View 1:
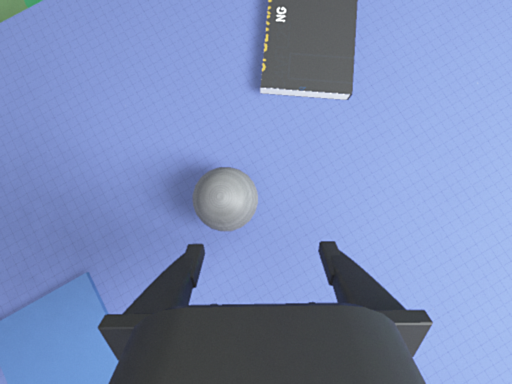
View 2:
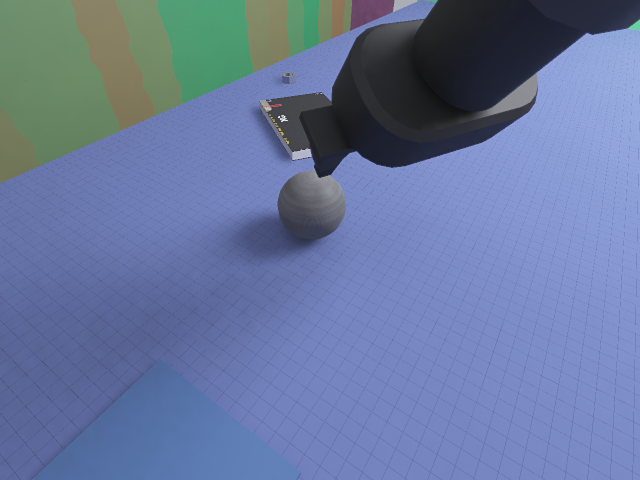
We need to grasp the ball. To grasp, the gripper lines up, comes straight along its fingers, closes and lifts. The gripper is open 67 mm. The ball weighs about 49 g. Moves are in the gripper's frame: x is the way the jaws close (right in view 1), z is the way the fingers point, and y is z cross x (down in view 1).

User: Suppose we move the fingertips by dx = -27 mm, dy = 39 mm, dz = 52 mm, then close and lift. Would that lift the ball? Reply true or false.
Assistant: false
